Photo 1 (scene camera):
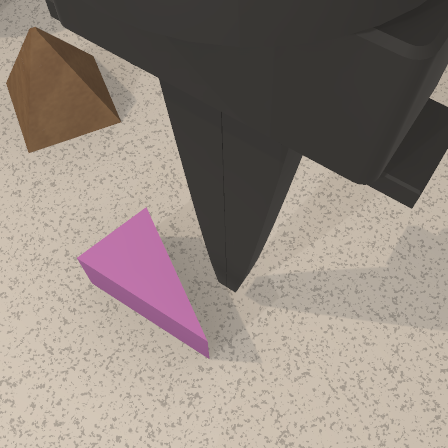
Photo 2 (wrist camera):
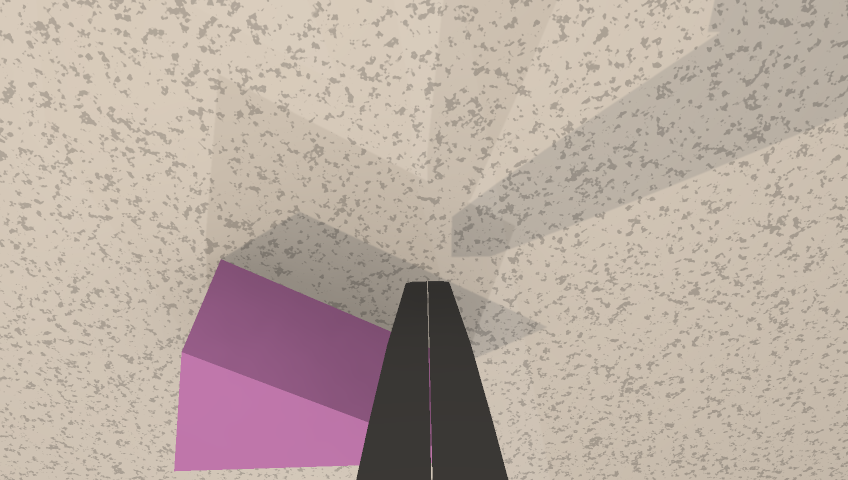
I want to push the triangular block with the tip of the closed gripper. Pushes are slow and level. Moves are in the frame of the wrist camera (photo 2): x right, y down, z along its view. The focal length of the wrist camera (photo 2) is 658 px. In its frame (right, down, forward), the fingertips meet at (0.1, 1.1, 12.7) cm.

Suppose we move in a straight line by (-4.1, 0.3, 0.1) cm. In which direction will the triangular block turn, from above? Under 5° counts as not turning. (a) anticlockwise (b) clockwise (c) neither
a

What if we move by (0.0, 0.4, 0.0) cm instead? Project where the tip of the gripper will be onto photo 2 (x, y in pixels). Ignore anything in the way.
(427, 316)
